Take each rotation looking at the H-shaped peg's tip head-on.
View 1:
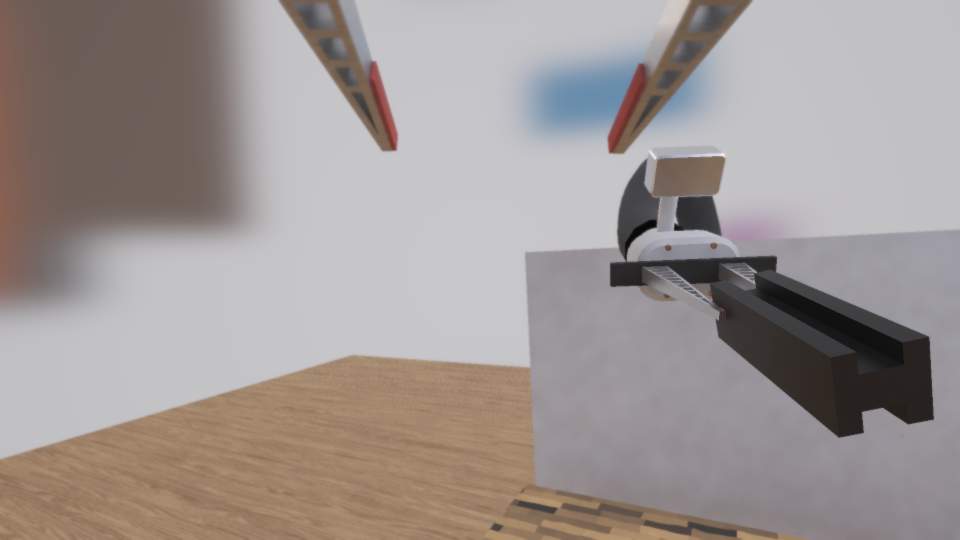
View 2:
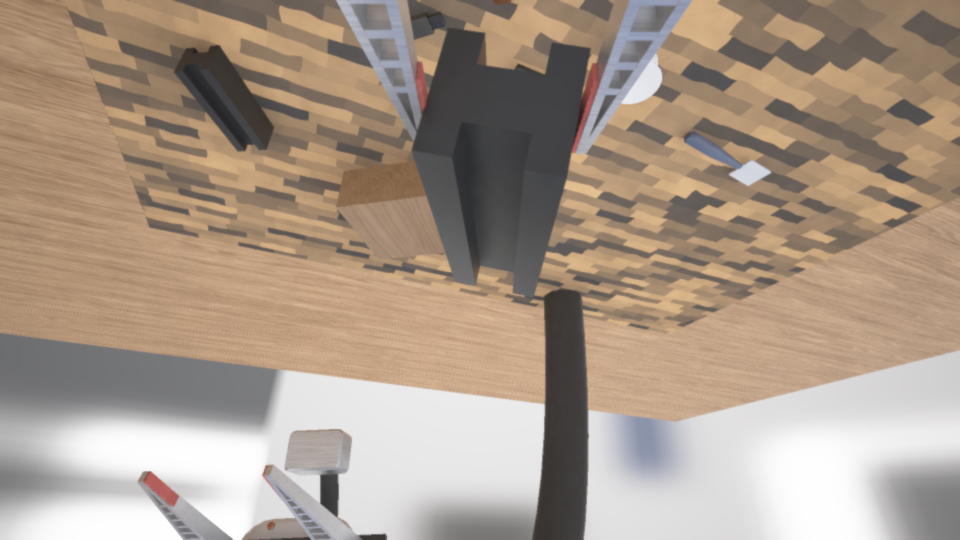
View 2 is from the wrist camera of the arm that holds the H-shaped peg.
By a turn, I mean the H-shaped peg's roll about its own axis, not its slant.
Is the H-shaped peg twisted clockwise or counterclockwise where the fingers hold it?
Counterclockwise
